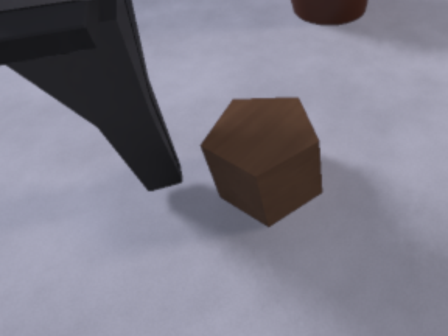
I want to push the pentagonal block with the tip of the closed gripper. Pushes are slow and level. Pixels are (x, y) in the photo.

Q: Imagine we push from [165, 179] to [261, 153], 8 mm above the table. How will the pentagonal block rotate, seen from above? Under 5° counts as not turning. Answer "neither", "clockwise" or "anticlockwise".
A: clockwise

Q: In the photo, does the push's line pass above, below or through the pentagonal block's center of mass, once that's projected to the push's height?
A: Above it

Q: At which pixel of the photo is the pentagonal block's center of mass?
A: [267, 157]

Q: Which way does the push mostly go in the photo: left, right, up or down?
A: right
